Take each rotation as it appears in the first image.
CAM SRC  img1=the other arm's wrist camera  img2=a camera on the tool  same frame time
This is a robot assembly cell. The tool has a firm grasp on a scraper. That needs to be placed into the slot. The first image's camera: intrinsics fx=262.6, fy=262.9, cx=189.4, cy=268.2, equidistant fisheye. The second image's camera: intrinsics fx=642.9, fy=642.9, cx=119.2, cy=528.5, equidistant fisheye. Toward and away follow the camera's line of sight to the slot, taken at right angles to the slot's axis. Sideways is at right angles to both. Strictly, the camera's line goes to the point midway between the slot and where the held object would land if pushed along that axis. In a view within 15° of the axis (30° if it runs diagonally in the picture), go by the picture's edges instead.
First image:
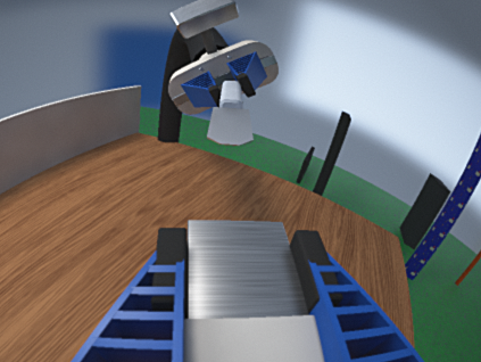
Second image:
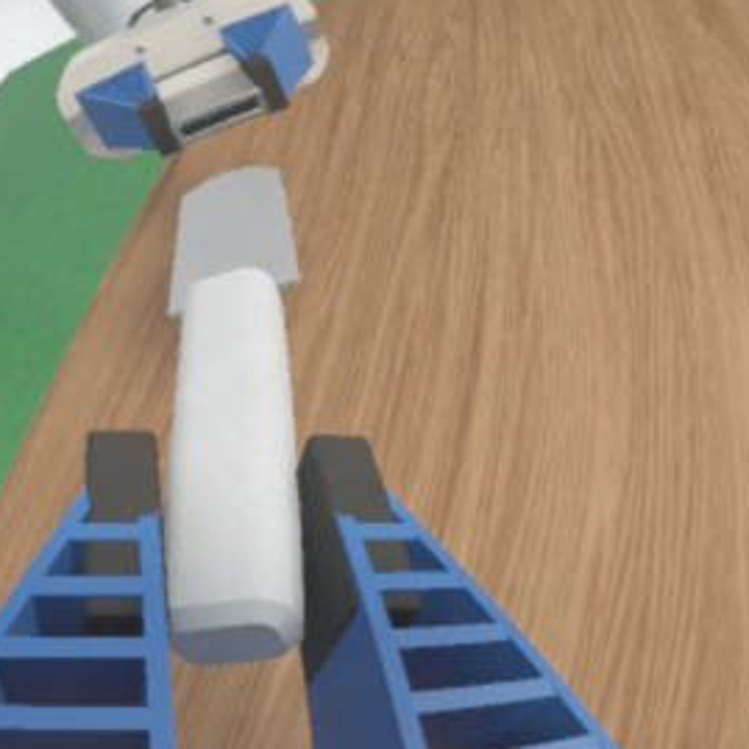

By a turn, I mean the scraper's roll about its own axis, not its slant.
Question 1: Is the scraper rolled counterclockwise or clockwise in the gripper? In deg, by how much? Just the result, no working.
27 degrees clockwise
